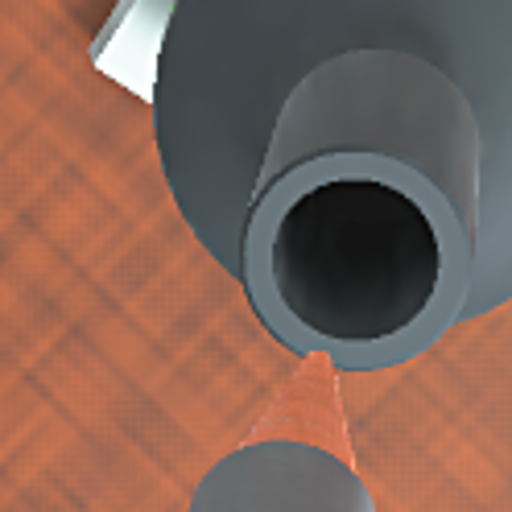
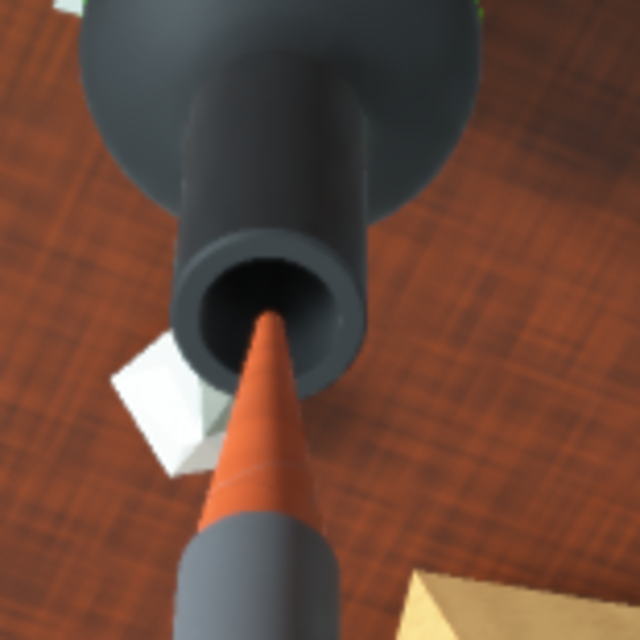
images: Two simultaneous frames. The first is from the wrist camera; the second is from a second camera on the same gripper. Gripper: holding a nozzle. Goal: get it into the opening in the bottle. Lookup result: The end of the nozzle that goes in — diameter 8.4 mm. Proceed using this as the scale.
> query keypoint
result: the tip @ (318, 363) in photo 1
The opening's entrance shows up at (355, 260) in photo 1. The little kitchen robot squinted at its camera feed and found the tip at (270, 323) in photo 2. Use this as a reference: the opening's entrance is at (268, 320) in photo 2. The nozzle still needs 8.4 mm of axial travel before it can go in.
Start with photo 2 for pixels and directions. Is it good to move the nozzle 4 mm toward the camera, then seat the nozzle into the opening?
Not yet. That move goes the wrong way. Shift the nozzle 4 mm away from the camera. Then push it straight in.
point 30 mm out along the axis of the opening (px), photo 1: (327, 402)
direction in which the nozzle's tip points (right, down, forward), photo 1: [0.05, -0.23, 0.97]
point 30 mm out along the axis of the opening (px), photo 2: (258, 556)
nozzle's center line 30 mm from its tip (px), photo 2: (259, 573)
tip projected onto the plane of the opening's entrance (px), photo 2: (273, 264)
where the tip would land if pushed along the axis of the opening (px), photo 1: (326, 325)

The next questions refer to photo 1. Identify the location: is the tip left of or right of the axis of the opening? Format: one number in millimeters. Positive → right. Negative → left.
-1

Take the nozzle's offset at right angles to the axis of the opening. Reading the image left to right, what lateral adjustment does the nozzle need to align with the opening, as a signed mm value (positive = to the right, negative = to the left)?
+1 mm
